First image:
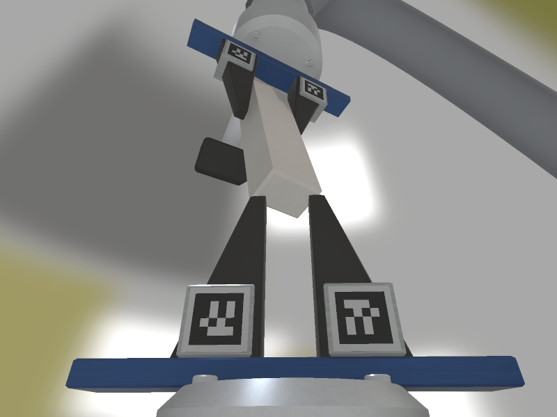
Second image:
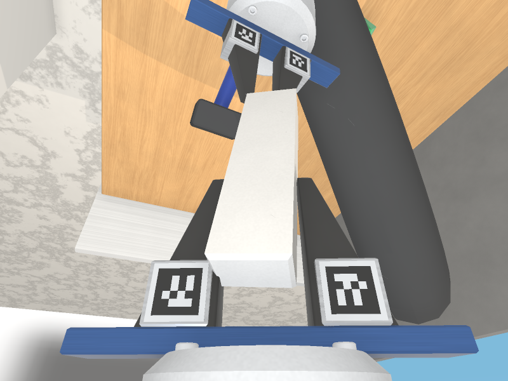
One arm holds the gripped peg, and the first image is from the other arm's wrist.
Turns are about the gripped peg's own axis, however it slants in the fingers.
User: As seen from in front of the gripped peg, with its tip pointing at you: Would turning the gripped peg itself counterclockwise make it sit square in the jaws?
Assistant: yes
